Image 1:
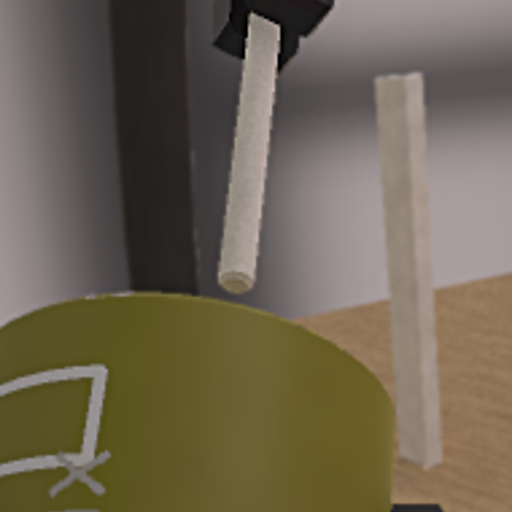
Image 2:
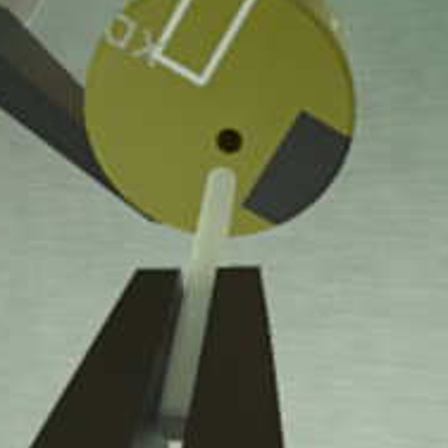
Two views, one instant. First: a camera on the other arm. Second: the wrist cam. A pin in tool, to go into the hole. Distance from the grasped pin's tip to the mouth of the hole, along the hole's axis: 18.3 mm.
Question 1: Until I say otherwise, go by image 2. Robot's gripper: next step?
It's lined up and straight, so push it straight in.
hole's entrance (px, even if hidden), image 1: [219, 422]
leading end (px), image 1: [235, 286]
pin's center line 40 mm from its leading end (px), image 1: [264, 32]
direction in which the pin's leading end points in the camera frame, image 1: [-0.08, 0.91, -0.40]
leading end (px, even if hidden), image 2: [222, 178]
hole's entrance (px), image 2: [229, 141]
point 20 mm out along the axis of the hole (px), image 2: [222, 182]
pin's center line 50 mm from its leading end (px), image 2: [194, 333]
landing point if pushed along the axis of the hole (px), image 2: [229, 141]
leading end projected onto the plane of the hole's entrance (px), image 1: [219, 422]
